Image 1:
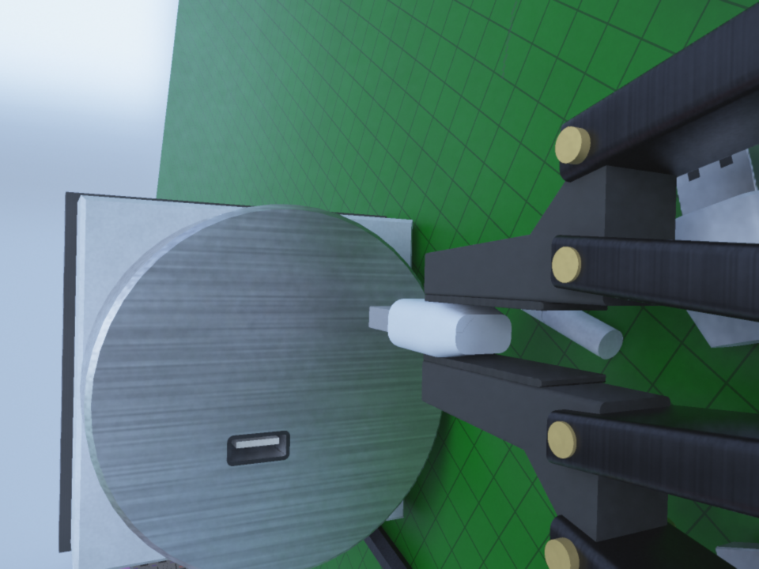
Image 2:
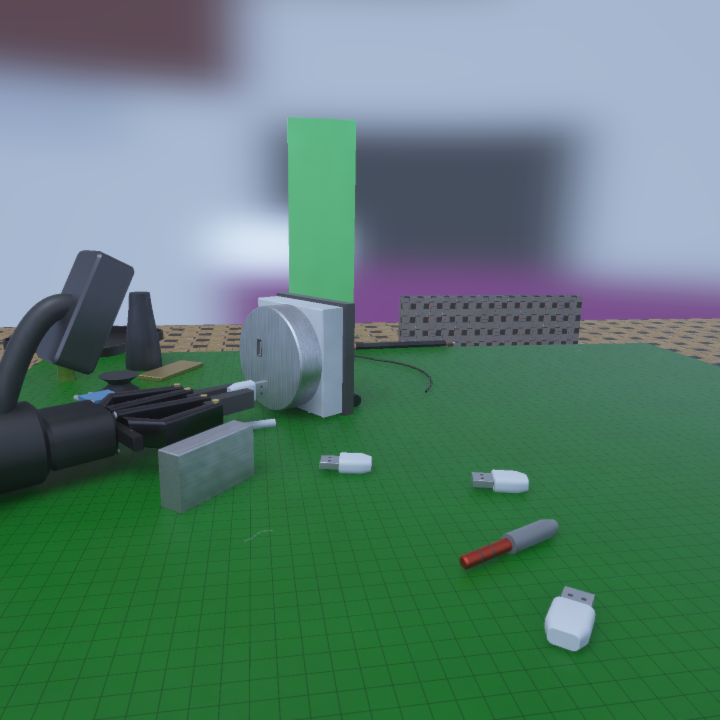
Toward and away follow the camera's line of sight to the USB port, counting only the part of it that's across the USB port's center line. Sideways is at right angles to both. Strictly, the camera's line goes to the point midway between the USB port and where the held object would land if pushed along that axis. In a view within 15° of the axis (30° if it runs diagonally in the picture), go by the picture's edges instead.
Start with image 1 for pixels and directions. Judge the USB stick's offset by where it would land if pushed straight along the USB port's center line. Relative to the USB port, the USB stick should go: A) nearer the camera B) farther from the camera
A
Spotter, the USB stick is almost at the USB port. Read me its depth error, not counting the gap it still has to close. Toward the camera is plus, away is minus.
-10 mm
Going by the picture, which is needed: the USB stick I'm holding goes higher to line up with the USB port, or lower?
lower
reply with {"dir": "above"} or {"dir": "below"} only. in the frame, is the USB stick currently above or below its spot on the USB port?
{"dir": "above"}
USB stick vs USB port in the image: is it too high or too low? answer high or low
high
